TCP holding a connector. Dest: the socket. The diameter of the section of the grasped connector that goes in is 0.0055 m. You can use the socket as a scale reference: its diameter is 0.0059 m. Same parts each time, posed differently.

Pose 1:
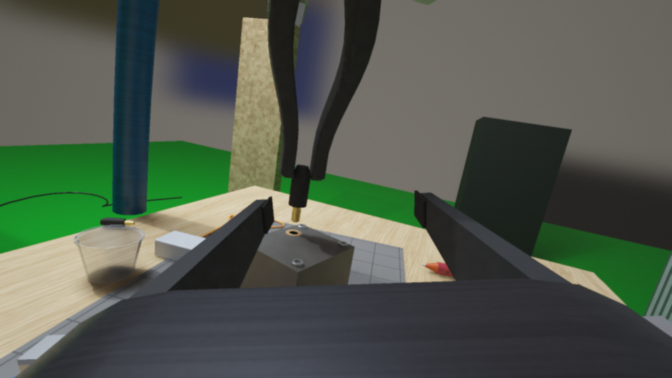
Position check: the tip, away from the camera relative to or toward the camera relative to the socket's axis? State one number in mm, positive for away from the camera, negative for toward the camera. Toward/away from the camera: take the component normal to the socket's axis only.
0.0
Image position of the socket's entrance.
[293, 232]

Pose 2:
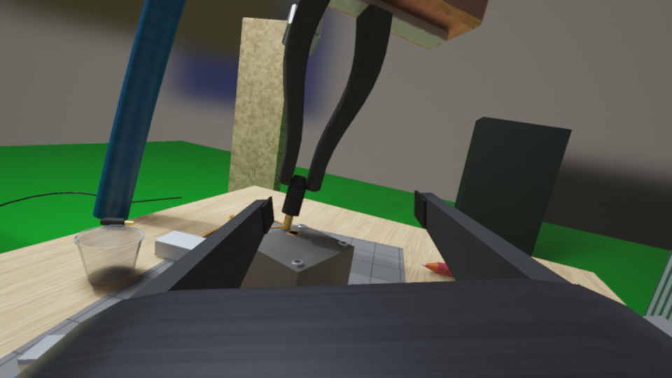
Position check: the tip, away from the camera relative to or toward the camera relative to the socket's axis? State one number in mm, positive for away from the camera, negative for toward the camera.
2.2
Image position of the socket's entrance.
[293, 232]

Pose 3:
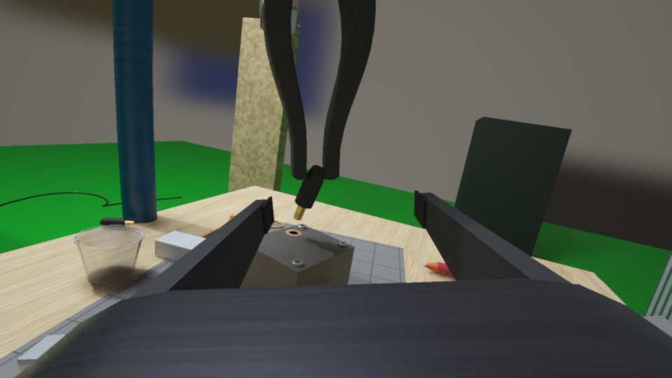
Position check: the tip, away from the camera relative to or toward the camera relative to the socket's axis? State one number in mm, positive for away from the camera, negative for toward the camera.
-4.0
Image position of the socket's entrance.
[293, 232]

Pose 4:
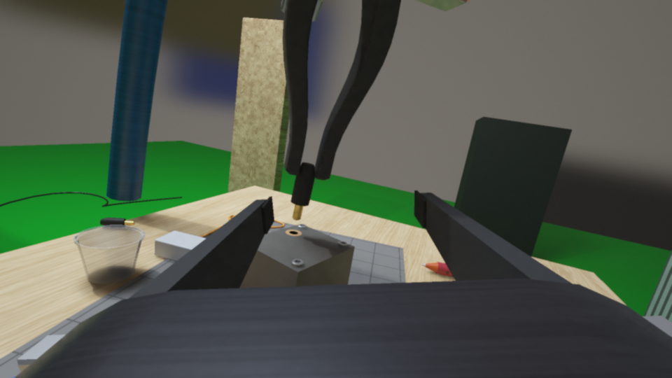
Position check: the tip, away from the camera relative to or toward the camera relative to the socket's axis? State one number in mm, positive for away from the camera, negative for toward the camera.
-2.3
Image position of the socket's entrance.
[293, 232]

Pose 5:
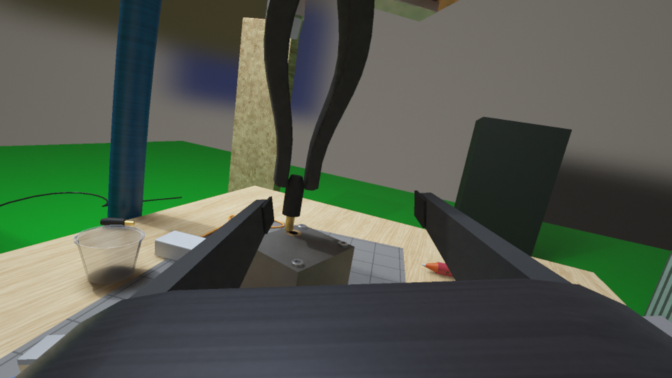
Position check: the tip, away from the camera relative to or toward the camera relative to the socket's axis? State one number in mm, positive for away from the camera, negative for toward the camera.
0.5
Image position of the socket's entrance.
[293, 232]

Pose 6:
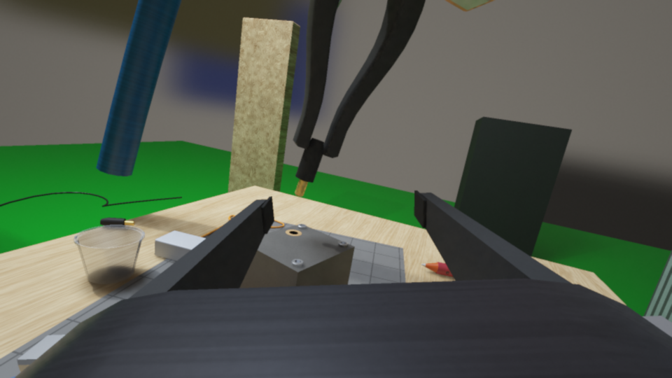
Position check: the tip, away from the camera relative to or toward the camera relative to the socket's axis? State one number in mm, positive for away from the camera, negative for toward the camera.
-2.6
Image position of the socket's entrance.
[293, 232]

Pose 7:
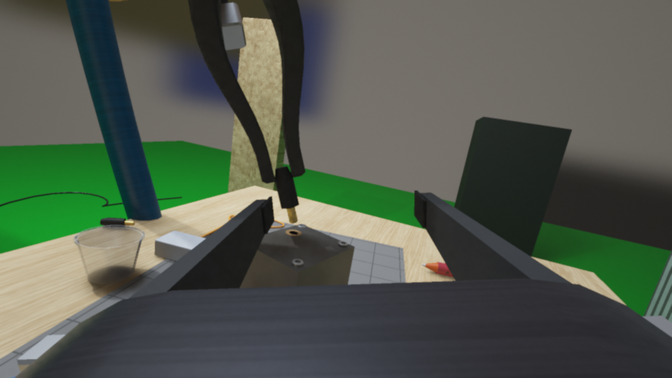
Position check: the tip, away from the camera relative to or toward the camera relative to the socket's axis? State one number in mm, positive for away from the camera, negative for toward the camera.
1.1
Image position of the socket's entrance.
[293, 232]

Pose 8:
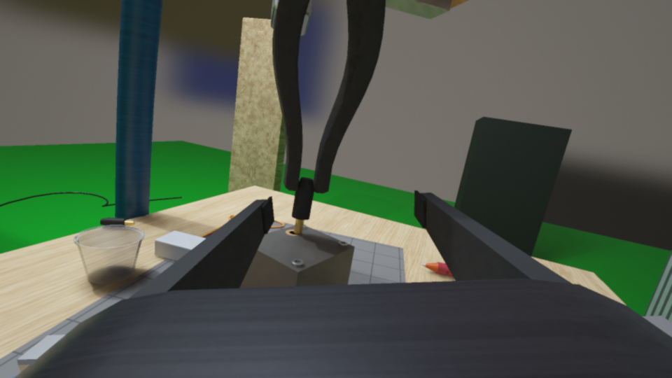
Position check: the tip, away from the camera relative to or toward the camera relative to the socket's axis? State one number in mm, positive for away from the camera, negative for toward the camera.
-1.0
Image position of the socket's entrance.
[293, 232]
